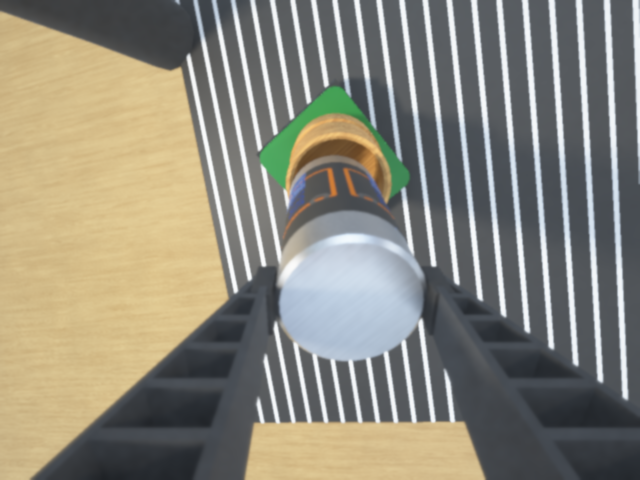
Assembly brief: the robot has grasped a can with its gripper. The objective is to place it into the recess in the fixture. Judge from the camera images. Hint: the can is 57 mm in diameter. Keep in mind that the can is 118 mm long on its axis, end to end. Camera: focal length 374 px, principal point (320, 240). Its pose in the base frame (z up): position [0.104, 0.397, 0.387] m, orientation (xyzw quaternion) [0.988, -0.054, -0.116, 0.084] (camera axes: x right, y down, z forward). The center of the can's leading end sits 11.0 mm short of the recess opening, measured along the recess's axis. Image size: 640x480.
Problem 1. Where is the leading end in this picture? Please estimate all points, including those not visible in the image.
(333, 198)

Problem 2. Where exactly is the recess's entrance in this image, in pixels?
(338, 186)

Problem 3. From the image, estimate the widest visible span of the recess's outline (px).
93 px

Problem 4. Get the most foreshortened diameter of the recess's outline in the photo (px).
89 px

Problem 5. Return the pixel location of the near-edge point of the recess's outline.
(334, 139)

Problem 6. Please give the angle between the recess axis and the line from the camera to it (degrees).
17°

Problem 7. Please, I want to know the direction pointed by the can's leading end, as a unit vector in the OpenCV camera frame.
[-0.03, -0.44, 0.90]

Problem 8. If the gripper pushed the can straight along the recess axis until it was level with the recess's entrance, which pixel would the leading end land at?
(332, 193)

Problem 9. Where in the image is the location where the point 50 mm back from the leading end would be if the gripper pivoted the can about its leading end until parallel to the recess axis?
(335, 228)

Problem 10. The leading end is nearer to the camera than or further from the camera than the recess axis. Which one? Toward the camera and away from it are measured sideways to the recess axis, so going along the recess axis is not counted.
further

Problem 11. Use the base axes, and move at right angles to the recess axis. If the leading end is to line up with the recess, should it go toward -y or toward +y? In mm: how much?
+y, 4 mm

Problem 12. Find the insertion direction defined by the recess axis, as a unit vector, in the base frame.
[-0.17, 0.27, -0.95]

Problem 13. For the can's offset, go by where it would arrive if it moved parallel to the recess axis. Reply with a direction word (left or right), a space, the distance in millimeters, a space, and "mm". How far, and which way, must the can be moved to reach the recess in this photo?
right 4 mm

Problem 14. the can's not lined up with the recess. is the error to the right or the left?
to the left

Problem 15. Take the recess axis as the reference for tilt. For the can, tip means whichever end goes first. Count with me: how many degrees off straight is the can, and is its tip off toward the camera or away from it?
2 degrees, toward the camera.

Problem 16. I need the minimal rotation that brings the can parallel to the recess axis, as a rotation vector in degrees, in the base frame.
[-2, -2, 0]
